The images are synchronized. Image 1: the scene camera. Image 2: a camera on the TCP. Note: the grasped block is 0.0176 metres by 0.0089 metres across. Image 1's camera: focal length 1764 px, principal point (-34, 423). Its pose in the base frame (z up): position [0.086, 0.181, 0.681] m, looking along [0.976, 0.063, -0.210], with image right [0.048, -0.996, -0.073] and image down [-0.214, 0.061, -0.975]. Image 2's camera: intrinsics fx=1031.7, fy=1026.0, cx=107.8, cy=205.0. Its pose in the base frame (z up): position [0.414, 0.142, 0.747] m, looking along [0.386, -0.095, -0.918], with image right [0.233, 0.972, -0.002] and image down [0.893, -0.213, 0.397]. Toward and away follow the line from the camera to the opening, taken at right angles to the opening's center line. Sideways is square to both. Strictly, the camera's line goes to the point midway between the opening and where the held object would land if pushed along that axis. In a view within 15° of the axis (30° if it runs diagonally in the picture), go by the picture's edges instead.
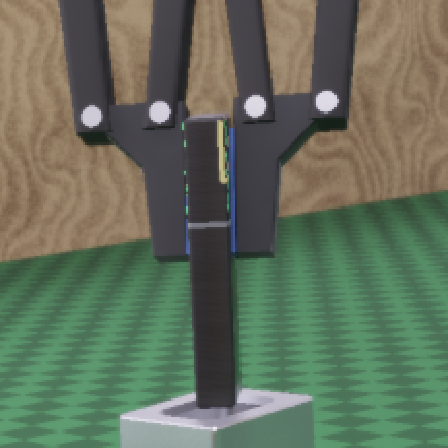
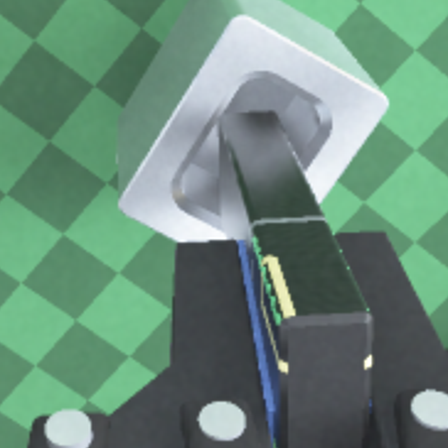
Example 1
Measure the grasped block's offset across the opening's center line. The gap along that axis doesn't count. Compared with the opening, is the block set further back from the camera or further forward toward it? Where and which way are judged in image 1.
Further back
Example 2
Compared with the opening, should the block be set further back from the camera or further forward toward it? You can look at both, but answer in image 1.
Further forward
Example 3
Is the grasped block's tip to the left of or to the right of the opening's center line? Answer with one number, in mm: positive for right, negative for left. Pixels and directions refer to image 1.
0.7
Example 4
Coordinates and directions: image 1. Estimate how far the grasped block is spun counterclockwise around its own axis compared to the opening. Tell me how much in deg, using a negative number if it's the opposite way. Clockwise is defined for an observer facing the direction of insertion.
33
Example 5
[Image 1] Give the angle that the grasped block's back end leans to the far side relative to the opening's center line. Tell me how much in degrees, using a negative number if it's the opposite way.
0
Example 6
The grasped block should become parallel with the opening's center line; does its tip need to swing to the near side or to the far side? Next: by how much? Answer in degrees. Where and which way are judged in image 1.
0°
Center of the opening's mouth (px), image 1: (216, 406)
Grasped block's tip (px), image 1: (219, 400)
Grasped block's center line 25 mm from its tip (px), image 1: (214, 289)
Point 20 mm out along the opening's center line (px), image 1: (212, 317)
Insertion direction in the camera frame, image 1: [0.07, 0.97, 0.21]
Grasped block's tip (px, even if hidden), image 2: (247, 164)
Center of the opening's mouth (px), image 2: (250, 156)
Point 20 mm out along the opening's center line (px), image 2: (268, 208)
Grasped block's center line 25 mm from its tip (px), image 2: (270, 233)
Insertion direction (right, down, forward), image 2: [0.00, -0.40, 0.92]
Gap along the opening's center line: 1.1 mm
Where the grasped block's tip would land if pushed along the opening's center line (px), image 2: (246, 162)
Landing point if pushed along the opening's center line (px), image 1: (219, 405)
